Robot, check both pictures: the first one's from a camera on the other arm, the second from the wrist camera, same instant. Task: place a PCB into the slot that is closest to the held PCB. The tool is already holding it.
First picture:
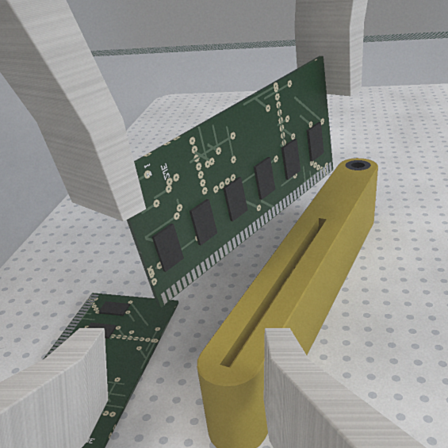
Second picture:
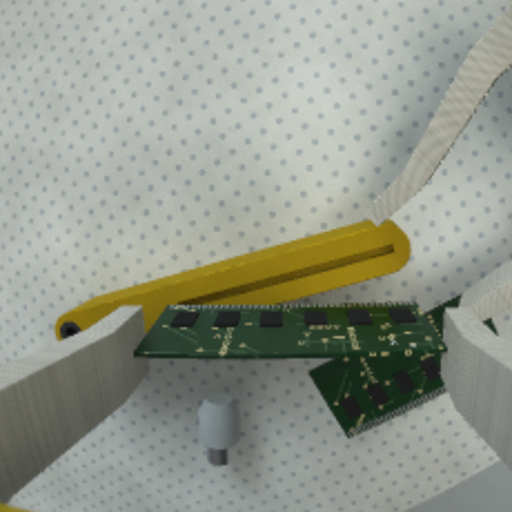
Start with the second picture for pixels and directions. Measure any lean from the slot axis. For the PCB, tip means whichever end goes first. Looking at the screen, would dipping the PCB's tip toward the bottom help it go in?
Yes

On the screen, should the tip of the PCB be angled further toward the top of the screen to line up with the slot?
No

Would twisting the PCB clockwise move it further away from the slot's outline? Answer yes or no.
Yes

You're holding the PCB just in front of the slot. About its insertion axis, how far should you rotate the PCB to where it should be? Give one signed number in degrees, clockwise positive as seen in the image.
-15.8°

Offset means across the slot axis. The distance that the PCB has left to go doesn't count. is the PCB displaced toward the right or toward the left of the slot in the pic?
toward the right

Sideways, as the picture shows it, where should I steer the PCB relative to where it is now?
Further left

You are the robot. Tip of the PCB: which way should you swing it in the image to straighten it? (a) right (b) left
a

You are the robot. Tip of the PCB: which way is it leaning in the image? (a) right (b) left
b

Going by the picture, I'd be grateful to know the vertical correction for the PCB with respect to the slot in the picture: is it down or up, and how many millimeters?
Up, 5.0 mm
